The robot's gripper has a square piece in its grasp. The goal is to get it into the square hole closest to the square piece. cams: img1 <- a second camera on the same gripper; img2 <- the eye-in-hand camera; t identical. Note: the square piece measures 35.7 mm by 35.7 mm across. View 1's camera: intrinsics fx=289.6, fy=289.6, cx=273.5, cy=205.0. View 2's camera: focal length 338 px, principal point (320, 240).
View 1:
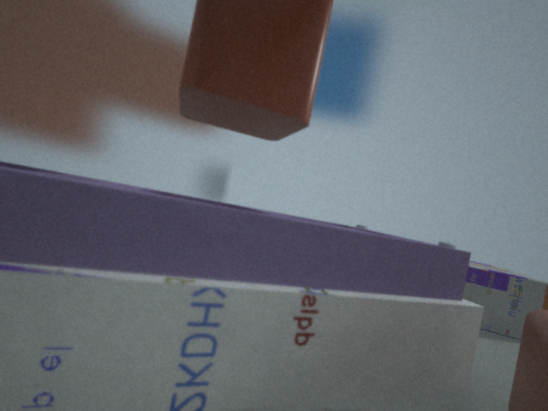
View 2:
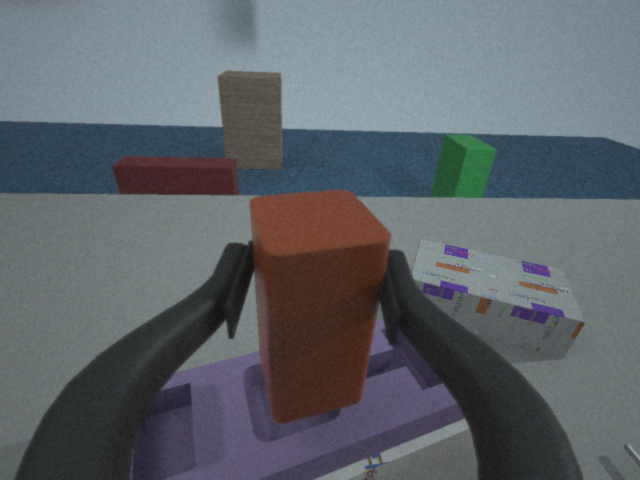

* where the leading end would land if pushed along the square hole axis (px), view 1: (222, 205)
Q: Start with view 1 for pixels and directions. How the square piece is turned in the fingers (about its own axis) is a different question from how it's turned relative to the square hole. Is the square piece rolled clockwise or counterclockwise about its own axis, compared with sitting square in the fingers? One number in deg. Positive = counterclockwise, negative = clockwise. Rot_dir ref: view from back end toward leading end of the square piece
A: 18
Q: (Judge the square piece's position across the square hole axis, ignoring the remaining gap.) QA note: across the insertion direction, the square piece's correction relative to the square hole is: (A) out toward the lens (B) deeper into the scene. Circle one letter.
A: B
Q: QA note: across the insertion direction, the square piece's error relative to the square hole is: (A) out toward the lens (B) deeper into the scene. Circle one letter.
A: A
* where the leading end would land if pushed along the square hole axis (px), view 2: (306, 412)
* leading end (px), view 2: (308, 373)
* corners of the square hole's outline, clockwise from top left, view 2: (240, 368), (314, 348), (345, 415), (256, 447)
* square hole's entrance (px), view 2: (289, 390)
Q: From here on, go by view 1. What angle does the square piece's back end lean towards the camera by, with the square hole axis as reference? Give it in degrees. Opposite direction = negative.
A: 0
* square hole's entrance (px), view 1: (203, 200)
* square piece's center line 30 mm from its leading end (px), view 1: (257, 25)
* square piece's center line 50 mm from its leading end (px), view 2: (312, 276)
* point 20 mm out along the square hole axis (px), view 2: (289, 363)
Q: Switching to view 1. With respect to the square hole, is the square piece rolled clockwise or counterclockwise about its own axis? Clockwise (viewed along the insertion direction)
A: clockwise
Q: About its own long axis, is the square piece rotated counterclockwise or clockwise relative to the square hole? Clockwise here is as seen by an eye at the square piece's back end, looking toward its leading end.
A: clockwise
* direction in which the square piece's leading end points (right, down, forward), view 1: [-0.19, 0.98, 0.01]
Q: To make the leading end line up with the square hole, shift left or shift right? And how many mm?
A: left, 6.3 mm
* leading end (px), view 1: (238, 119)
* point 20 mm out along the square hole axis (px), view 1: (214, 144)
